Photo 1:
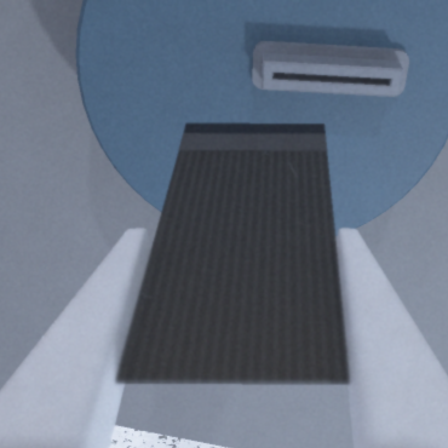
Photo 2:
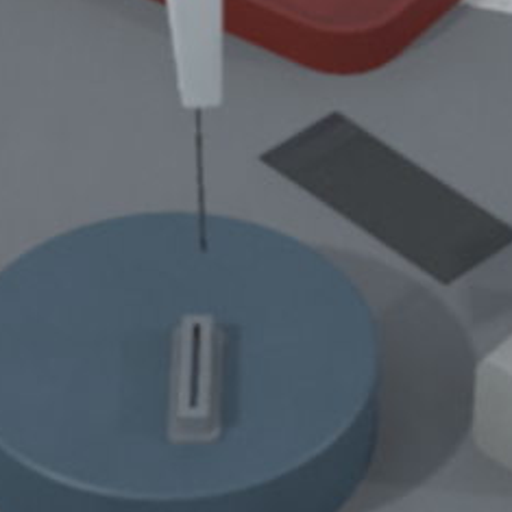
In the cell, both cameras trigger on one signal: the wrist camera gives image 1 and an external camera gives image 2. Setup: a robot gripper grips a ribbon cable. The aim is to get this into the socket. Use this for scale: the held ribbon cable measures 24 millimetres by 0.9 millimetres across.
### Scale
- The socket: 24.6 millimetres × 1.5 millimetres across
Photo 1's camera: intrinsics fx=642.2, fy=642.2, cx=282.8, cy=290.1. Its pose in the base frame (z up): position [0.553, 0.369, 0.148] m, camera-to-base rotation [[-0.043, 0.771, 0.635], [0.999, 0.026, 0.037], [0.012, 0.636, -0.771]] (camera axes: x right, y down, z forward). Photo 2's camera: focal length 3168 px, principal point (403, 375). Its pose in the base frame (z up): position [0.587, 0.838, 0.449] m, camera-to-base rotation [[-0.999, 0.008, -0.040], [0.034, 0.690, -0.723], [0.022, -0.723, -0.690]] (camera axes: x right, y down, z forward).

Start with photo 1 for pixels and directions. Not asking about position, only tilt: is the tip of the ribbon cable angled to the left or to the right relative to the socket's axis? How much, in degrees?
Right, 1 deg
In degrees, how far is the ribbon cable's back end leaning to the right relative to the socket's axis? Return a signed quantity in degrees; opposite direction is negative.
-1
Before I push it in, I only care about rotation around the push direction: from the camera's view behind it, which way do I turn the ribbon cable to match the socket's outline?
Clockwise
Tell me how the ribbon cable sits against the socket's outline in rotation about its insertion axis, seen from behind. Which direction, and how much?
Counterclockwise, 4 degrees
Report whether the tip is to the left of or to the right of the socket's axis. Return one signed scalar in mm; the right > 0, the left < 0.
-15.1
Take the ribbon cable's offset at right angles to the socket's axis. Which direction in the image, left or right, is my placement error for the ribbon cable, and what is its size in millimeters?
Left, 15.1 mm
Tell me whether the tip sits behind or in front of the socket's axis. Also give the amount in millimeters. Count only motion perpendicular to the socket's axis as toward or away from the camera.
In front, 3.5 mm
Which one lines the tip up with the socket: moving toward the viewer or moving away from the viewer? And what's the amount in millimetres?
Away, 3.5 mm
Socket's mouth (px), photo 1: (332, 79)
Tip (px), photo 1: (255, 125)
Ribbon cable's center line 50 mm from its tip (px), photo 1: (238, 319)
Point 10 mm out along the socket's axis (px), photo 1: (335, 99)
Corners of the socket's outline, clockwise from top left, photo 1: (272, 72), (391, 79), (390, 86), (272, 79)
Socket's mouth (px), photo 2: (195, 363)
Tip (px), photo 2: (201, 212)
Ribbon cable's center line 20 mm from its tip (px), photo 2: (198, 132)
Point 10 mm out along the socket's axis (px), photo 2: (194, 326)
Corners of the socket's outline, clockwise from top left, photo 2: (193, 321), (200, 321), (197, 407), (189, 407)
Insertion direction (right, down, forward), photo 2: [-0.02, 0.72, 0.69]
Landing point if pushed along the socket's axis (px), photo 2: (204, 311)
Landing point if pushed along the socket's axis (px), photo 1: (258, 69)
